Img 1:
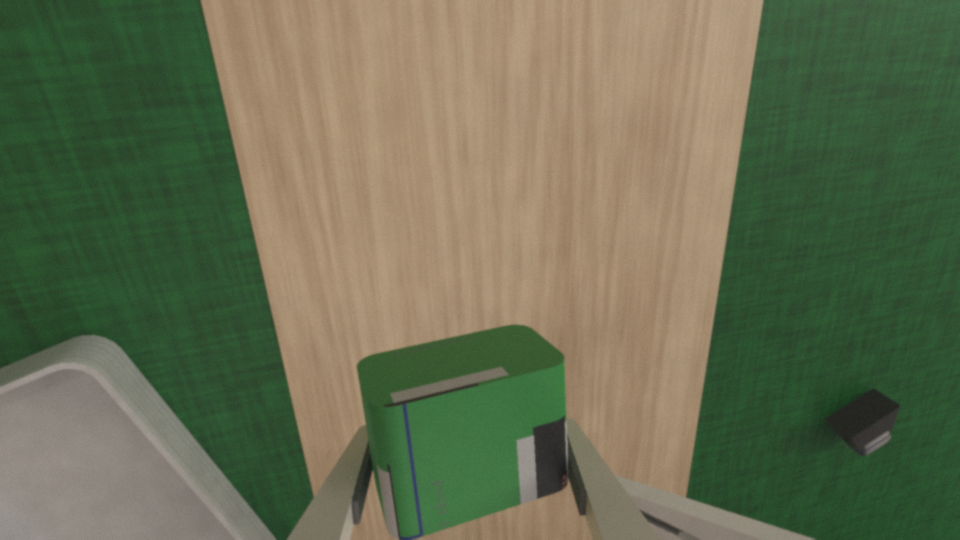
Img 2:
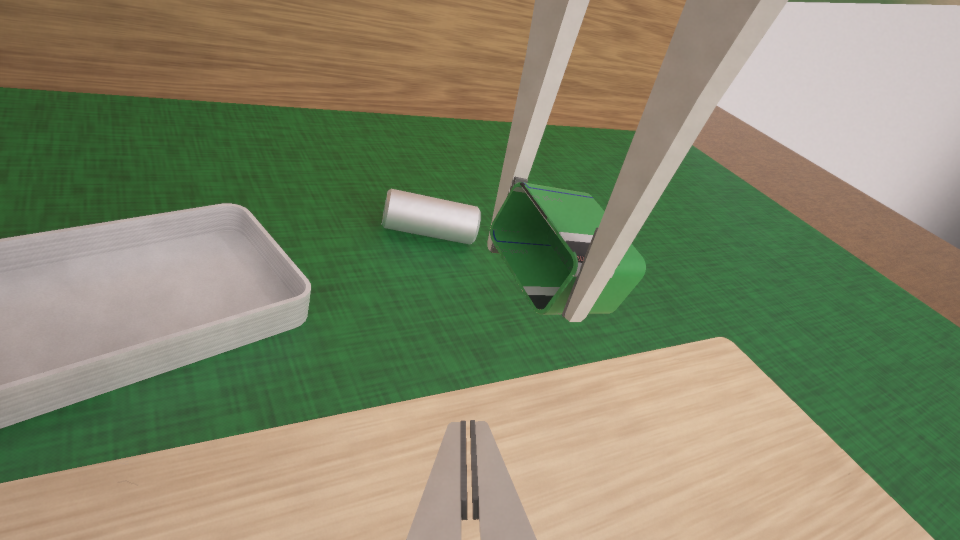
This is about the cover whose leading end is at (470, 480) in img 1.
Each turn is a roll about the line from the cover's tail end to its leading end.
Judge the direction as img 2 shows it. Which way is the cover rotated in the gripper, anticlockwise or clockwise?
clockwise

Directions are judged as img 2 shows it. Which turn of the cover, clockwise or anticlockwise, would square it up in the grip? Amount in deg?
18° anticlockwise

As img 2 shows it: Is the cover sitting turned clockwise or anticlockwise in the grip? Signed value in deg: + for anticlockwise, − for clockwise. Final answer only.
-18
